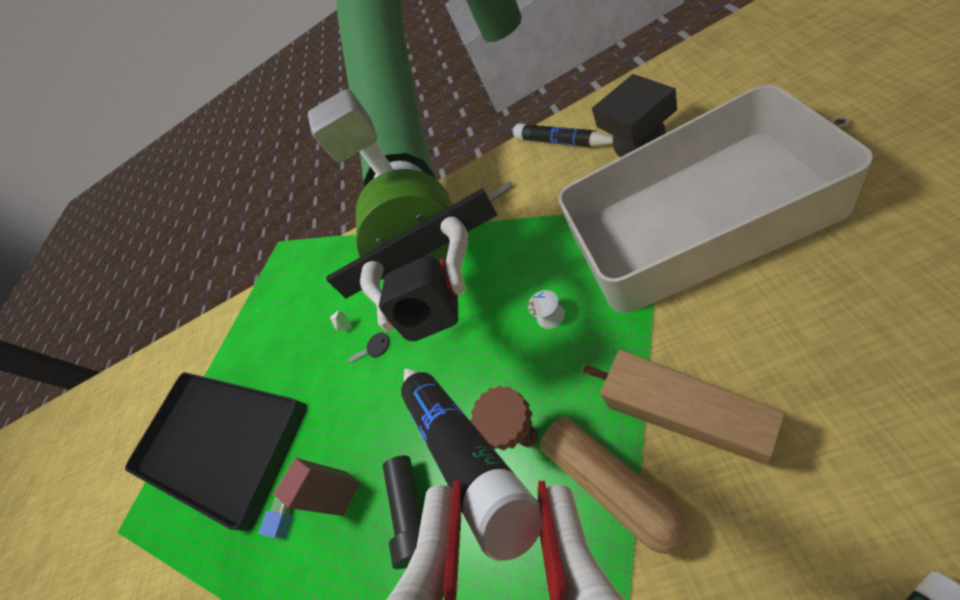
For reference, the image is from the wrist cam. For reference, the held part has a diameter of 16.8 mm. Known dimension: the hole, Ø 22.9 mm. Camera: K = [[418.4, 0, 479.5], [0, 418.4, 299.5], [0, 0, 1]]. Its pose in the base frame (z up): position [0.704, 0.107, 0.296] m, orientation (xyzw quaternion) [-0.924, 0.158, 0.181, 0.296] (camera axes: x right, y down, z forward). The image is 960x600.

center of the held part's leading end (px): [406, 370]
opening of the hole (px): [411, 313]
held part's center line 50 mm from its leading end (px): [429, 405]
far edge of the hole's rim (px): [410, 327]
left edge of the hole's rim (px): [392, 311]
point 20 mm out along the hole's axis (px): [409, 336]
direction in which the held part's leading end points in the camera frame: [-0.35, -0.13, 0.93]
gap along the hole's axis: 42.4 mm
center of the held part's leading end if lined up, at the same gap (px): [406, 365]
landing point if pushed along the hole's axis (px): [412, 317]
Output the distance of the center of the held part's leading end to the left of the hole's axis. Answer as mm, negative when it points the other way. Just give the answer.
-0.4
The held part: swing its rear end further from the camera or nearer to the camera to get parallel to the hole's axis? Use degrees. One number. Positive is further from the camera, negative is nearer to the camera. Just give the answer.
+32
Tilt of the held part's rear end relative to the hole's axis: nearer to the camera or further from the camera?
nearer
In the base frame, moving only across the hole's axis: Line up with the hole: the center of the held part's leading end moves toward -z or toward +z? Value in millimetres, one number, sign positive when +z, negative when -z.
+2.7
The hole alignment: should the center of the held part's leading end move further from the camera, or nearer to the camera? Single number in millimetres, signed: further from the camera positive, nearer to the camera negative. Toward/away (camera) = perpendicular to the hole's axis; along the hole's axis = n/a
-3.3
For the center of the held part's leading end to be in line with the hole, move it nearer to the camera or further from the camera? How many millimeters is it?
nearer, 3.3 mm
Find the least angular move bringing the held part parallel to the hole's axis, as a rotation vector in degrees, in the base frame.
[16, -8, -28]
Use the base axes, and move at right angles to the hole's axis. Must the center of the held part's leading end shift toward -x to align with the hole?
no
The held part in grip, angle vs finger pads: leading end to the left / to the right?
left
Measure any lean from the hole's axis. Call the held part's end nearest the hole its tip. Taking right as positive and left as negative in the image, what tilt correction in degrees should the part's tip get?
13°
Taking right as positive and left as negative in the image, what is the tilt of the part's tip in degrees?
-13°
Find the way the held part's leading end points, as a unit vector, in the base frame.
[-0.49, 0.73, -0.49]
